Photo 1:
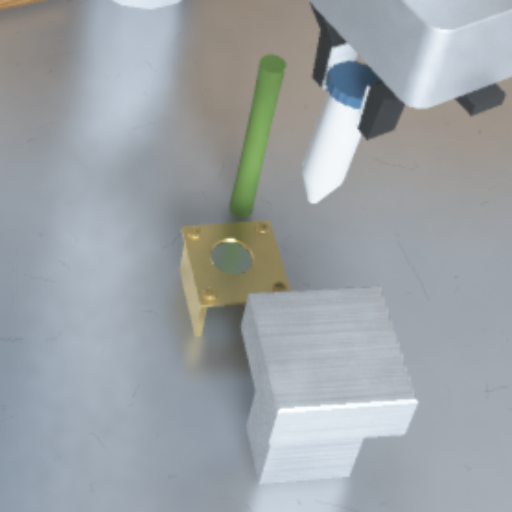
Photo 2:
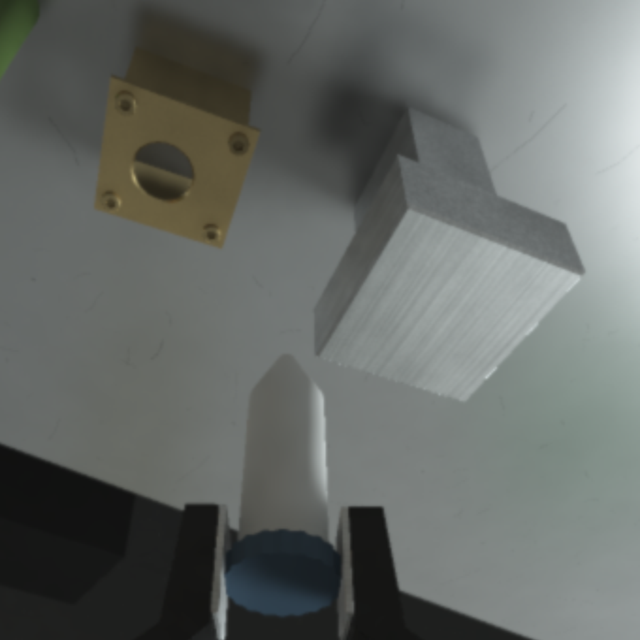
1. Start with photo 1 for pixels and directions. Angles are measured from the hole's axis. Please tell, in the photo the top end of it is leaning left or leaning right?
right
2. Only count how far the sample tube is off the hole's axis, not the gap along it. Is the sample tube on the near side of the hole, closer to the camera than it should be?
Yes
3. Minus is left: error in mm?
29 mm
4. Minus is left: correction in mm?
-29 mm
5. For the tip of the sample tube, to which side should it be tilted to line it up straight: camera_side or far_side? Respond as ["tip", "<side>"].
["tip", "far_side"]
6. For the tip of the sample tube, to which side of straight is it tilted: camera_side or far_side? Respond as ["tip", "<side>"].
["tip", "camera_side"]
